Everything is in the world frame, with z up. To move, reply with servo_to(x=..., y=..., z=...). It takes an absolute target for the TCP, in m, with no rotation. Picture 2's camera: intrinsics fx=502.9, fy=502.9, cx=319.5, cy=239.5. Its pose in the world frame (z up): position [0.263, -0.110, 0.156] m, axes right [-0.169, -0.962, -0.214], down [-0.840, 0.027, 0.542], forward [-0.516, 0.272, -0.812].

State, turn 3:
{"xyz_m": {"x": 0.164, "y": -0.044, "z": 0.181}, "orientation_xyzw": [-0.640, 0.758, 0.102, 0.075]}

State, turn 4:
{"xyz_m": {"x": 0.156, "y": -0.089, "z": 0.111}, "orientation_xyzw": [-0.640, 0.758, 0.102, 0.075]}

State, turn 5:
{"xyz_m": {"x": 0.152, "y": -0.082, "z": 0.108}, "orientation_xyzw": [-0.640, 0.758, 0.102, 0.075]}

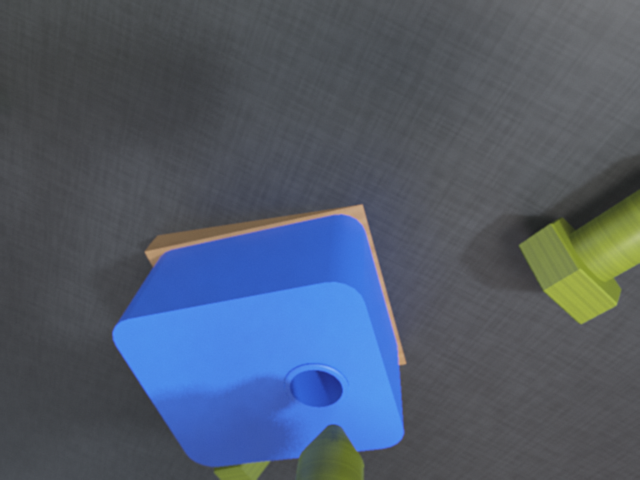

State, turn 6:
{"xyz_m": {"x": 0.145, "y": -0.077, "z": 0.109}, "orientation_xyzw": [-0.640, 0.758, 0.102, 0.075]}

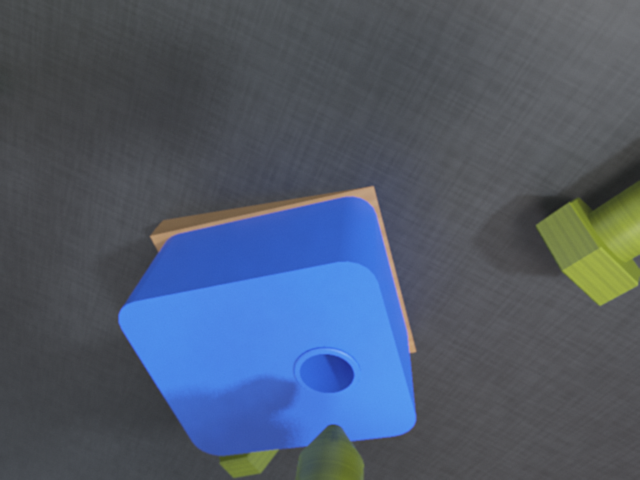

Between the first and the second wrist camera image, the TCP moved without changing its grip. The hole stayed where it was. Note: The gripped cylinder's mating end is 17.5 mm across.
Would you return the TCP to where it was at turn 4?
servo_to(x=0.156, y=-0.089, z=0.111)
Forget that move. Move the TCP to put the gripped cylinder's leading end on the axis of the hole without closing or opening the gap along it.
servo_to(x=0.143, y=-0.073, z=0.110)
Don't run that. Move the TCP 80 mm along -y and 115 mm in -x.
servo_to(x=0.030, y=-0.157, z=0.109)
